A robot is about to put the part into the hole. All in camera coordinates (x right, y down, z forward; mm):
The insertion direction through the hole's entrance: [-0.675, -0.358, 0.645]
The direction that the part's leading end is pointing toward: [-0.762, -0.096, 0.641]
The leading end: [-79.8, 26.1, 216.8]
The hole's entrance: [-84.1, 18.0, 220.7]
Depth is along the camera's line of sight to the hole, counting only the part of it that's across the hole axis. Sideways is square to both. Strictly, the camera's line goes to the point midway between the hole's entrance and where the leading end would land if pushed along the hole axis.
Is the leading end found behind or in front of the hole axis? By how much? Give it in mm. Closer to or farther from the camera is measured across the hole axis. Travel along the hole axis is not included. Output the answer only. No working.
3.9 mm behind
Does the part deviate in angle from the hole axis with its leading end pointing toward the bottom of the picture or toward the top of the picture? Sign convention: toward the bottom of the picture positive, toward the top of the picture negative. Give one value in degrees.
14
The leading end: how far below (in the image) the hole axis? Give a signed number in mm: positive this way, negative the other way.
3.9
